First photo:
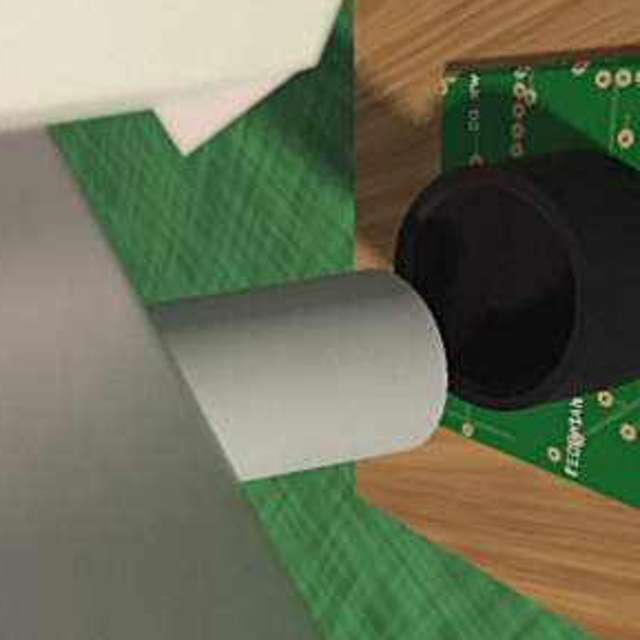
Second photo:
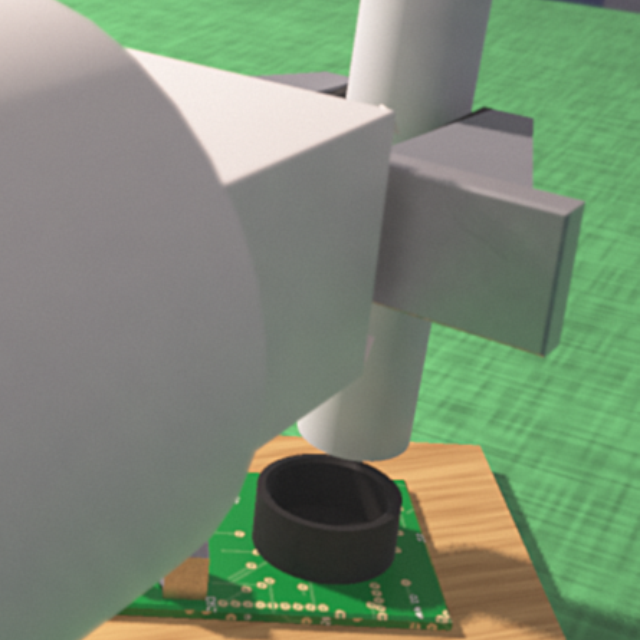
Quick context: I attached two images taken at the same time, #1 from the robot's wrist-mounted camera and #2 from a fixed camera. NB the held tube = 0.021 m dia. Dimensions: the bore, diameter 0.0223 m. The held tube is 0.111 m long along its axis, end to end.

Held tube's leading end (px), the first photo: (380, 360)
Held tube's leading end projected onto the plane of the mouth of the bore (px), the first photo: (445, 346)
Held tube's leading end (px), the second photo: (353, 431)

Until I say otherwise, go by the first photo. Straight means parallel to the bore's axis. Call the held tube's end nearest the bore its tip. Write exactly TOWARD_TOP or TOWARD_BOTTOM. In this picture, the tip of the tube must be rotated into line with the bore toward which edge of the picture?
TOWARD_TOP
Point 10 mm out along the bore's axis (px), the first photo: (397, 306)

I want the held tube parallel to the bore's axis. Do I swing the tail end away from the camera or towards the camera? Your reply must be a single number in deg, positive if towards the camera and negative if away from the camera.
1.3
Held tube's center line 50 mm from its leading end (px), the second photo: (395, 184)
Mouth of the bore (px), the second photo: (329, 490)
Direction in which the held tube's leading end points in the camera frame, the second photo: [-0.08, 0.92, 0.39]
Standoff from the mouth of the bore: 8.4 mm

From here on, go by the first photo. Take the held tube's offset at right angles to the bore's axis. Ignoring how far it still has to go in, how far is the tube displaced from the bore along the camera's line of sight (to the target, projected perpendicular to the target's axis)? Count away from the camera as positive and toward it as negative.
+6.9 mm

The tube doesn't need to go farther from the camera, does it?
No, it doesn't.
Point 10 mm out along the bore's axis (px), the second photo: (335, 443)
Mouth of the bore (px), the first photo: (478, 290)
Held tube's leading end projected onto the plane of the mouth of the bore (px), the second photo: (348, 470)
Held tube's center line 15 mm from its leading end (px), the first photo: (258, 381)

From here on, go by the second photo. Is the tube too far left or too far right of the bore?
right

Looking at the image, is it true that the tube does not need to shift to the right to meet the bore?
Yes

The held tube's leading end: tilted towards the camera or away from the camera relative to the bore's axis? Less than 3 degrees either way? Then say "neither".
neither

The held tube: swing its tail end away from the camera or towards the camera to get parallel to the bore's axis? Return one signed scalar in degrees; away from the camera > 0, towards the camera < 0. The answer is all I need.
0.9
